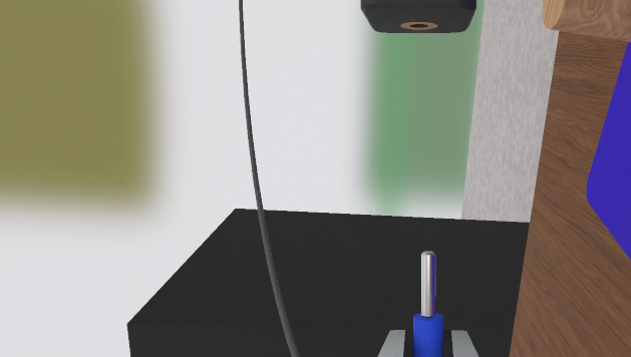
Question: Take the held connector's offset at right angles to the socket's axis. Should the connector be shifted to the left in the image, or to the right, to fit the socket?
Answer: It should be shifted to the left.
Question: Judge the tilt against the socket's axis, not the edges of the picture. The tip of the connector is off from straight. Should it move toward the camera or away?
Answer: toward
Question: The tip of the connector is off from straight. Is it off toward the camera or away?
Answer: away
